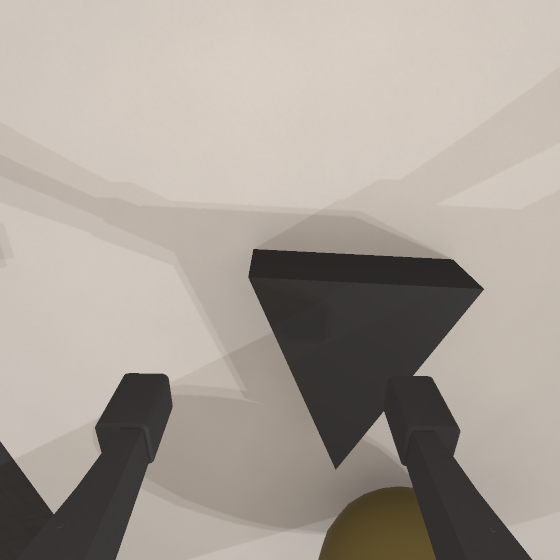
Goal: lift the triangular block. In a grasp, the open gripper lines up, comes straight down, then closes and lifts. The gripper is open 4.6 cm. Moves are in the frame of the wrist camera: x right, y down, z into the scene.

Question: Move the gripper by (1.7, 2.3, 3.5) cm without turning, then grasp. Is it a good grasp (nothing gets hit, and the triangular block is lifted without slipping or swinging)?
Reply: Yes.
